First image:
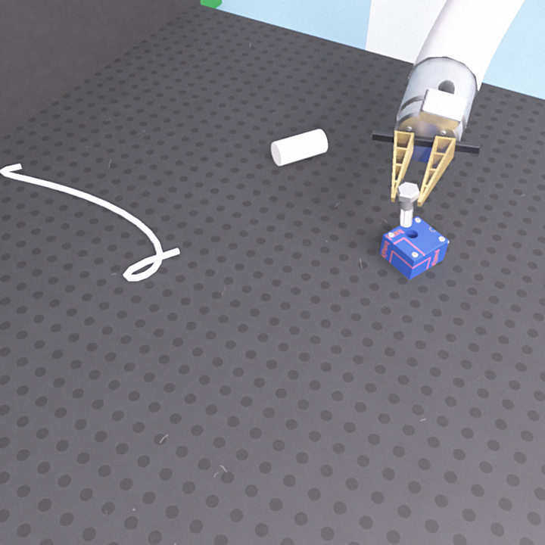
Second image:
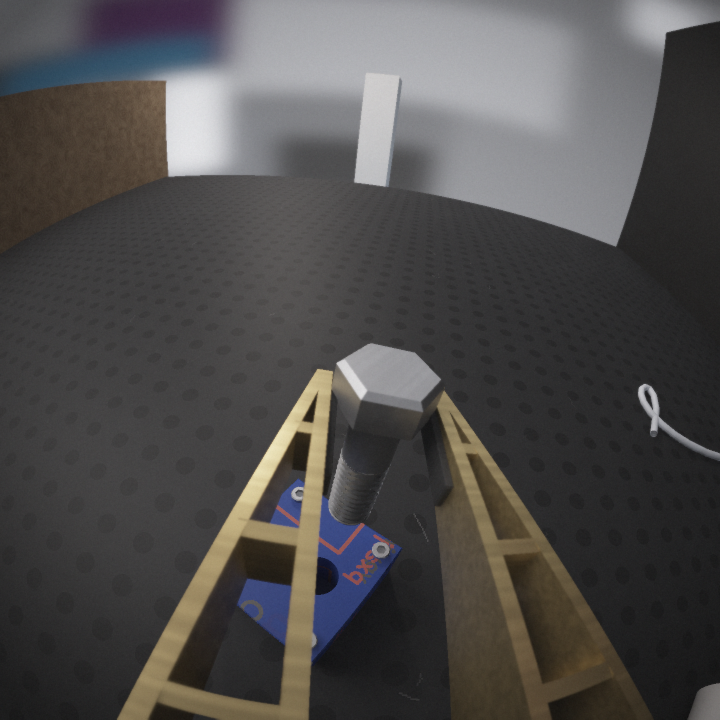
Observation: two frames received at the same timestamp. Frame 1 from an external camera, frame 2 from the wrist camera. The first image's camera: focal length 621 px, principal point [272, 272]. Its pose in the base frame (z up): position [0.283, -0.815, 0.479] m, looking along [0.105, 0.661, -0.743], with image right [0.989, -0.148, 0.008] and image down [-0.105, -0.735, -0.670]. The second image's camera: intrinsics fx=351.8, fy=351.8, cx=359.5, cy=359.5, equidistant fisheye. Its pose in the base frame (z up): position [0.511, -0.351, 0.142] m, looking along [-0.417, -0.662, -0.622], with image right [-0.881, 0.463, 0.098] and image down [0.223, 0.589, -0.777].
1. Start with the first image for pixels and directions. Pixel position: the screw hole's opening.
[411, 234]
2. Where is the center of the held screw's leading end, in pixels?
[405, 223]
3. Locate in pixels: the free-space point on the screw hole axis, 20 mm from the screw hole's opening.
[415, 219]
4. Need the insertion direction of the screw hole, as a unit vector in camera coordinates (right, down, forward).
[-0.01, 0.67, 0.74]
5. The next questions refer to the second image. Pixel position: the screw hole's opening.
[317, 575]
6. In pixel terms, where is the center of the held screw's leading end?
[348, 508]
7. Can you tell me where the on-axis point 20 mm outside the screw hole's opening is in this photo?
[317, 556]
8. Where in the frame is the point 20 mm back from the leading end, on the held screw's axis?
[364, 463]
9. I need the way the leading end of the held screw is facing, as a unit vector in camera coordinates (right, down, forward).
[-0.20, 0.82, 0.53]
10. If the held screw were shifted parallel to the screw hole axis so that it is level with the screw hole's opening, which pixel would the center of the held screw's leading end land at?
[343, 540]
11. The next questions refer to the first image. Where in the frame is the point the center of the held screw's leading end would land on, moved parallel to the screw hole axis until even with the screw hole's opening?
[401, 240]
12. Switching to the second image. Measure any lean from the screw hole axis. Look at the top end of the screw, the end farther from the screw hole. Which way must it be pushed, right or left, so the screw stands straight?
Left
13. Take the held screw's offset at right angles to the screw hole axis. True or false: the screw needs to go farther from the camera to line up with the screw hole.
False
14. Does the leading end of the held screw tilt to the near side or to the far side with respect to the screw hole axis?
Near side
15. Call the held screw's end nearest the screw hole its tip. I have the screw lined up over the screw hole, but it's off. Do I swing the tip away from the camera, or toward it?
Away from the camera.
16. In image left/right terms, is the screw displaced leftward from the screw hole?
No
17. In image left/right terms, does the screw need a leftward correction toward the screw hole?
Yes
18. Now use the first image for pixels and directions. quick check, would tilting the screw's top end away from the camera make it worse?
no
